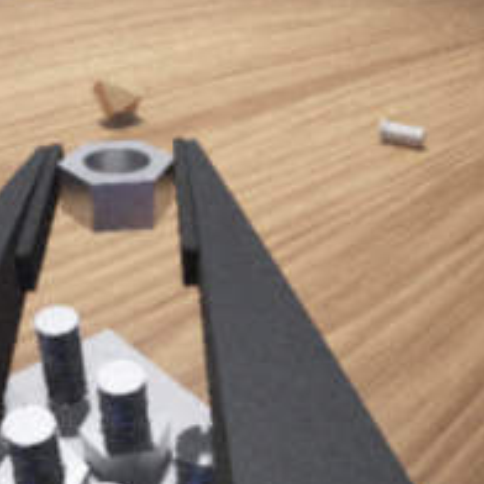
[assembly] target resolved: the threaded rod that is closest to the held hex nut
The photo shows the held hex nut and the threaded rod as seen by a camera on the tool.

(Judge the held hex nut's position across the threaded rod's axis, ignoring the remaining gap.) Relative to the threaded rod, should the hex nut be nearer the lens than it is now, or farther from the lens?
Nearer
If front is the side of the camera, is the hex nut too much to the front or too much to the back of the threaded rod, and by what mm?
Too much to the back, 1.8 mm.
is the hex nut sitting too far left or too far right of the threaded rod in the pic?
too far right
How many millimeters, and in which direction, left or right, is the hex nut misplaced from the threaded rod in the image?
2.0 mm, right
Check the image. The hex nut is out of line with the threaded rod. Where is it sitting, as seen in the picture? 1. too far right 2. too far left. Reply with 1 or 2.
1
